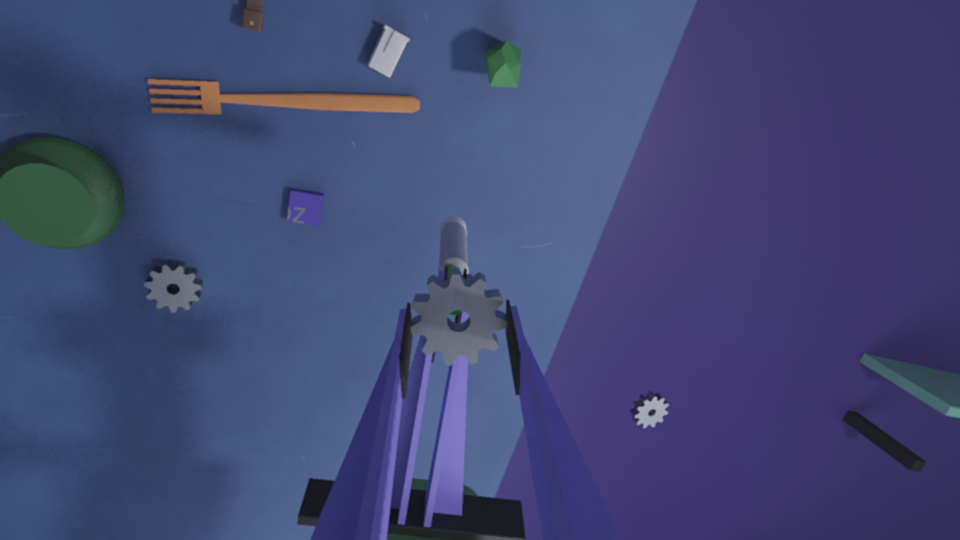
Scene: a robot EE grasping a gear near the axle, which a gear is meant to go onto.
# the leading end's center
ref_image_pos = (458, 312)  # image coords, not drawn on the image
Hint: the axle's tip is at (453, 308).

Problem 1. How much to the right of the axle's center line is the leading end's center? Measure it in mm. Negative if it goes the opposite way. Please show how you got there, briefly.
Leading end at (458, 312), axle at (453, 308)
Gap along the axis ≈ 2.2 mm
Pushed straight on, it lands at (458, 309)
Its miss has a component of 4.9 px right
Scale that way ≈ 2.74 px/mm
Offset = 4.9 / 2.74 = 1.8 mm
Final answer: 1.8

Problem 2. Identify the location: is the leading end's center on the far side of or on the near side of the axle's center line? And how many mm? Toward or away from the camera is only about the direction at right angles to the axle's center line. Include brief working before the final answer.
Leading end at (458, 312), axle at (453, 308)
Gap along the axis ≈ 2.2 mm
Pushed straight on, it lands at (458, 309)
Its miss has a component of 1.2 px to the far side
Scale that way ≈ 2.46 px/mm
Offset = 1.2 / 2.46 = 0.5 mm
Final answer: 0.5 mm to the far side

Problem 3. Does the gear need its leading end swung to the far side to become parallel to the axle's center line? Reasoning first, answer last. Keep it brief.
Leading end at (458, 312)
10 mm back along its center line: (458, 322)
If it were straight, that would be at (458, 325)
The difference has a component of 3.1 px to the near side
At about 2.56 px/mm, that's 3.1 / 2.56 = 1.2 mm
Its rear end leans asin(1.2 / 10) = 7° that way, so its leading end points to the far side
Final answer: no
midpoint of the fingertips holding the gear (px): (458, 318)
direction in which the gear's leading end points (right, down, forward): [-0.03, -0.27, 0.96]
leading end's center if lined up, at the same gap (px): (453, 311)
